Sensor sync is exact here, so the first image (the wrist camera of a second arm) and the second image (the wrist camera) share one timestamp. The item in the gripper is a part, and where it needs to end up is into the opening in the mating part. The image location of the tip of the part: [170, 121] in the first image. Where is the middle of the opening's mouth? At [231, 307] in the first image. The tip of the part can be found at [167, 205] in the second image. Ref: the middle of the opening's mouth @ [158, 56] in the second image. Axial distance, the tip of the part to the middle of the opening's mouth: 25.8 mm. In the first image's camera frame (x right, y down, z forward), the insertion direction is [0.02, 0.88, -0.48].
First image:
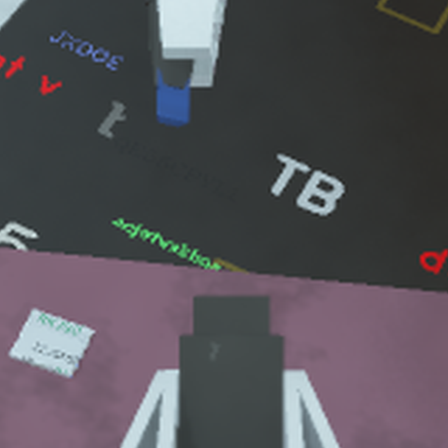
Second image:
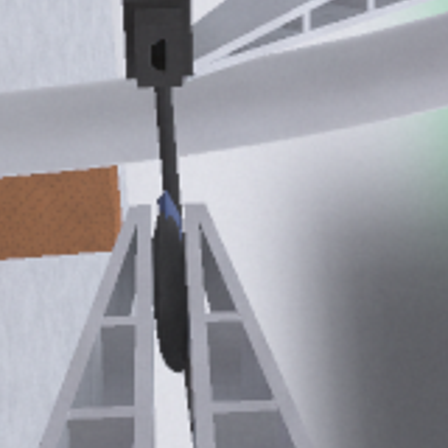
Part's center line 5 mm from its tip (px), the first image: [171, 88]
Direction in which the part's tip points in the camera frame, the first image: [0.02, 0.88, -0.48]
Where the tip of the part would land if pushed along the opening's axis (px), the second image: [165, 110]
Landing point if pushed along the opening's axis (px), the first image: [164, 304]

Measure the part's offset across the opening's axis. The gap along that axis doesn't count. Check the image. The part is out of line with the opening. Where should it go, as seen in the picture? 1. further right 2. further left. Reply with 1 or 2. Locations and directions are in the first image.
1

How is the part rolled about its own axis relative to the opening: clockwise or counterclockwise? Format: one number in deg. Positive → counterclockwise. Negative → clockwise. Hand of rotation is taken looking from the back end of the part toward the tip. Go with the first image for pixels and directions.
+22.7
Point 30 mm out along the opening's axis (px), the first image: [233, 97]
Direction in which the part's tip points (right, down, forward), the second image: [-0.08, -0.40, 0.92]
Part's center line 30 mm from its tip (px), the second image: [172, 349]
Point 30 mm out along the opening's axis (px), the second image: [161, 163]

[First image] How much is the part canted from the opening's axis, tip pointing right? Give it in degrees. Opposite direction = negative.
0.0
